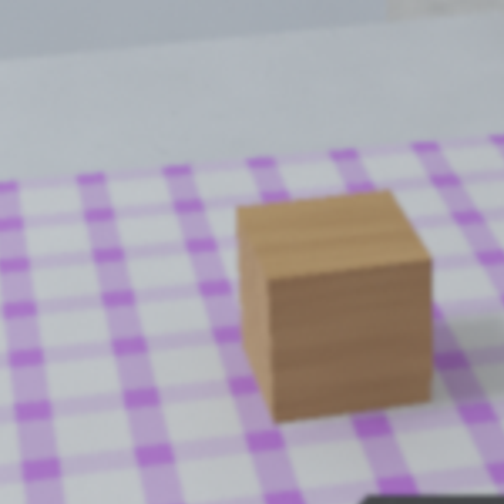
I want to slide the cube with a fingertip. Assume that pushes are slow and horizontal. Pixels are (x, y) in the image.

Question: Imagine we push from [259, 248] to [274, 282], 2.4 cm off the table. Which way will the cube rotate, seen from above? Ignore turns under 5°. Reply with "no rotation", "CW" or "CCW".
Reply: CCW
